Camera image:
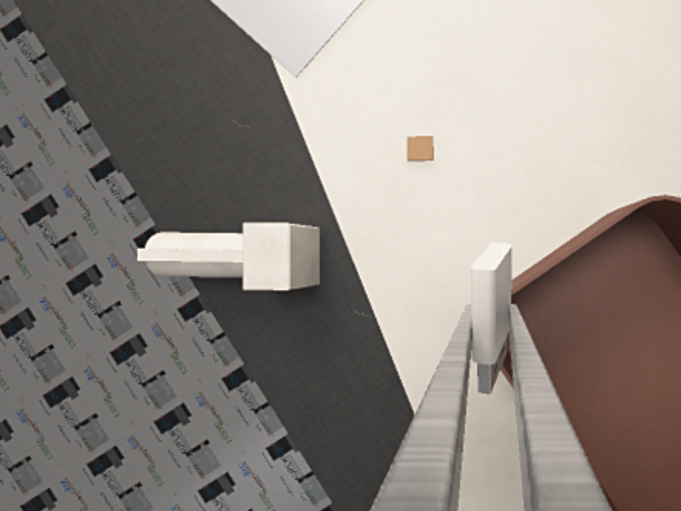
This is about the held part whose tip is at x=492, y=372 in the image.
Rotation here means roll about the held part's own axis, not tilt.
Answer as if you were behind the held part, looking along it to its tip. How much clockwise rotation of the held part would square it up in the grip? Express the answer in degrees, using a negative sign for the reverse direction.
-14

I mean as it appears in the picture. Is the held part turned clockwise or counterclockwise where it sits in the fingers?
clockwise

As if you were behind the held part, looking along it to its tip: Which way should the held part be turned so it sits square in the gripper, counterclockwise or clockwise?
counterclockwise

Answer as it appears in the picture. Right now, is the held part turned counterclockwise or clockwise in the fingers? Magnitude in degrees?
14° clockwise
